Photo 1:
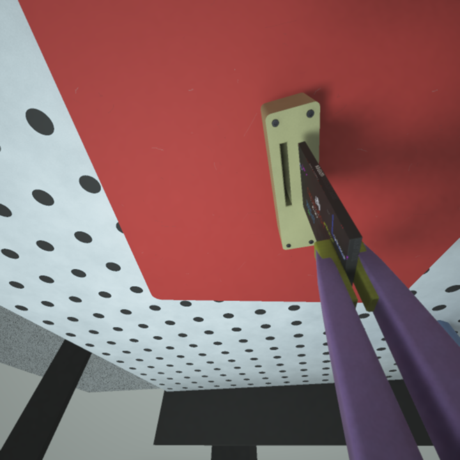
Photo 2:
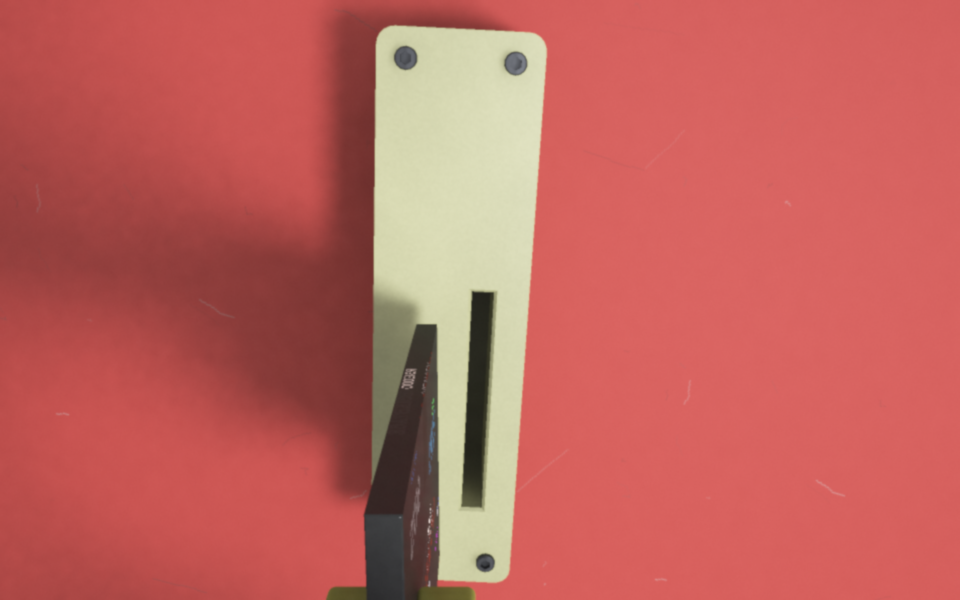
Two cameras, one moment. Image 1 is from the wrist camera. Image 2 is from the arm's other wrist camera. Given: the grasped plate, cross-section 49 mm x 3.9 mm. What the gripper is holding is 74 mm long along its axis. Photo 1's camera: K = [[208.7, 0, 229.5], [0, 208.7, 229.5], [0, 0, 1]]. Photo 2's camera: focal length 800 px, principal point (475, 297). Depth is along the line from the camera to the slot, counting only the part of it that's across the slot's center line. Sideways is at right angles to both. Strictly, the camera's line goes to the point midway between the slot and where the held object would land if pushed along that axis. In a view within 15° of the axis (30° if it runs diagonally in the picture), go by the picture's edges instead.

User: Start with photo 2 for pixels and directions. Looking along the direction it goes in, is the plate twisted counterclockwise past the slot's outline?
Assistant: Yes.

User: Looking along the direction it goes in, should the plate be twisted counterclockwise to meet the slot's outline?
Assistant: No.

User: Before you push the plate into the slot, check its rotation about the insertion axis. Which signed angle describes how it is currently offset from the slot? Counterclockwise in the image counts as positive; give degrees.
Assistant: +3°

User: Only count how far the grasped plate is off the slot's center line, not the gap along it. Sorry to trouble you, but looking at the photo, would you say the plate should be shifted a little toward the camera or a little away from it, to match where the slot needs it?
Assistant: toward

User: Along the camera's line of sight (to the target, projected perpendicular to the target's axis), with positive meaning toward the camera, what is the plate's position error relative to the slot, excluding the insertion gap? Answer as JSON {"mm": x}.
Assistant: {"mm": -4}

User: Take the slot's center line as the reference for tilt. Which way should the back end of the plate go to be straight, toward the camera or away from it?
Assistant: Away from the camera, by 5°.

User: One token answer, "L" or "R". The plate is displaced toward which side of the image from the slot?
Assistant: L

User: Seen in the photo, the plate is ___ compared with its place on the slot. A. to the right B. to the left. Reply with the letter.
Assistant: B

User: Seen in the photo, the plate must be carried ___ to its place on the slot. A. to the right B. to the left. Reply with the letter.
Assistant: A
